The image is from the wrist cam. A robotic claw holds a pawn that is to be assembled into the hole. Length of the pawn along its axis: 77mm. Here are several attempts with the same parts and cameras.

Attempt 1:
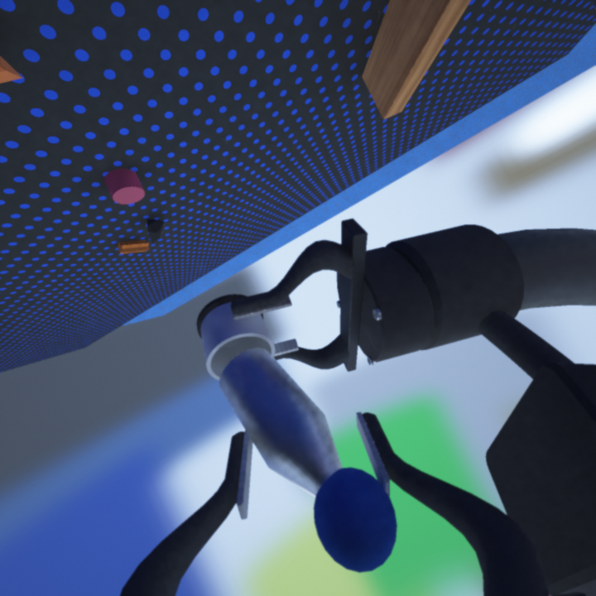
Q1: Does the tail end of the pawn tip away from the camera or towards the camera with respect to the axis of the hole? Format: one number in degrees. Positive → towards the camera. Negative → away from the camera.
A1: 1
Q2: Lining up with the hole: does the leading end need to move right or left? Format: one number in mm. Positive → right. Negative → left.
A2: 0.0
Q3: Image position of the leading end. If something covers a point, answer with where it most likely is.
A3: (246, 371)
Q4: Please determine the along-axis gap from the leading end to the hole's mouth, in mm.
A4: 5.2 mm

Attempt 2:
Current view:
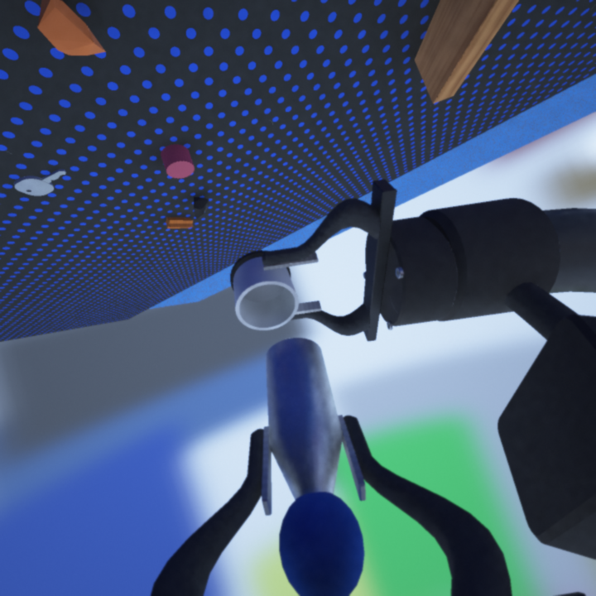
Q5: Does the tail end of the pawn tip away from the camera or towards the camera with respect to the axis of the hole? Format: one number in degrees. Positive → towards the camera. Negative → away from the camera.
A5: 0
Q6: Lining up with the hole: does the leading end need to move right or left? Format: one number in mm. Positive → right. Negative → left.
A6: -6.2
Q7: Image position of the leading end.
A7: (293, 355)
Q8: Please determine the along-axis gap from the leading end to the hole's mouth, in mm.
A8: 23.6 mm
